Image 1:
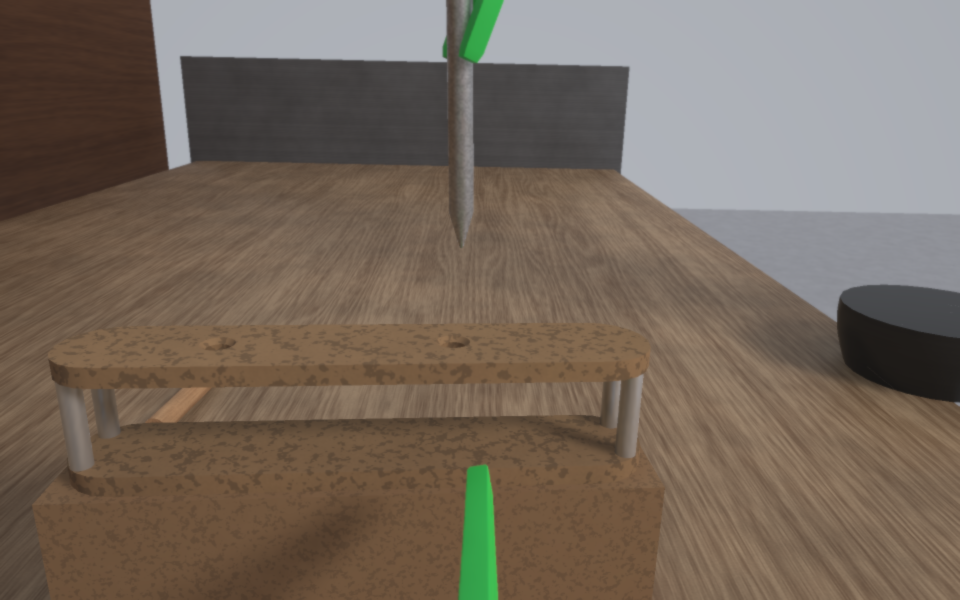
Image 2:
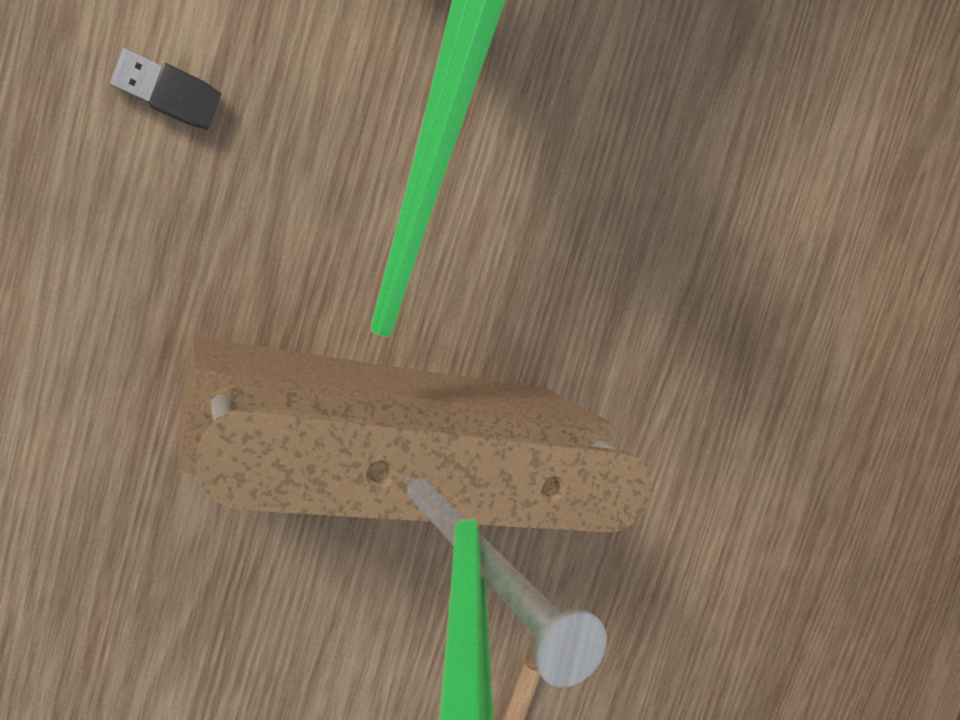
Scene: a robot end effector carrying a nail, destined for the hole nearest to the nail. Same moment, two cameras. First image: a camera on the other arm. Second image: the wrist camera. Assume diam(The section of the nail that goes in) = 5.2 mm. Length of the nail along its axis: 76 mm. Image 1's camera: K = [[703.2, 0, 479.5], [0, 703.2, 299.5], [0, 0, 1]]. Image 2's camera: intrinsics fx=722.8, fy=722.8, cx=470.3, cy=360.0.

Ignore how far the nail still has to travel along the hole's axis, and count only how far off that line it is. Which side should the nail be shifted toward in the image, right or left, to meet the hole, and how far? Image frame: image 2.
Left, 0.6 mm
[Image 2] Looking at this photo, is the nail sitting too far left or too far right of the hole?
It's sitting too far right.
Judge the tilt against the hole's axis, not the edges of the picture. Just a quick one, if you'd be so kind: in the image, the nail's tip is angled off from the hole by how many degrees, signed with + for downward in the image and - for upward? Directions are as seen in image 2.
+1.6°
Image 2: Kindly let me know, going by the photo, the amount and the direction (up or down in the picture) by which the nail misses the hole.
Up, 7.9 mm
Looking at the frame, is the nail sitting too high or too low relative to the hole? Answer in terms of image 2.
Too high
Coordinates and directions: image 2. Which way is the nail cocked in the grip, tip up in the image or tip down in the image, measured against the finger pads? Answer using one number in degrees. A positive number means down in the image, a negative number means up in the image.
1.3
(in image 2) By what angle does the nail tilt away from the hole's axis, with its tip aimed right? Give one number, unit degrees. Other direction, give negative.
-1.7
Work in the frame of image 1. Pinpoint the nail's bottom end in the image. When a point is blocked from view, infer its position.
(461, 247)
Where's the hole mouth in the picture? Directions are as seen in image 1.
(453, 341)
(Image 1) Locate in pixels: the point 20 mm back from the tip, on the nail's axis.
(460, 153)
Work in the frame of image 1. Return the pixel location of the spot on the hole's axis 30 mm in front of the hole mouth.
(454, 216)
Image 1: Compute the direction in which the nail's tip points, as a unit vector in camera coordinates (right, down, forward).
[0.00, 0.94, 0.34]
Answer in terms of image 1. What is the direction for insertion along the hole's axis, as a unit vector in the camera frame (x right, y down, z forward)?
[-0.02, 0.95, 0.30]
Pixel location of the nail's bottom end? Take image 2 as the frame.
(407, 478)
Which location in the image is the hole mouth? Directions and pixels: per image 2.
(380, 474)
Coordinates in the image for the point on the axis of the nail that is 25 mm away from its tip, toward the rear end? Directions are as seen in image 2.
(444, 517)
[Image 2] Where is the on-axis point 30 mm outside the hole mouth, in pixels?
(412, 518)
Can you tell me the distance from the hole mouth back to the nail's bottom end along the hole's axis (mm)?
24.8
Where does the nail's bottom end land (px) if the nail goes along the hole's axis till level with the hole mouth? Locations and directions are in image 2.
(381, 446)
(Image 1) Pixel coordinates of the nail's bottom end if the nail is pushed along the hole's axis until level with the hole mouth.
(459, 354)
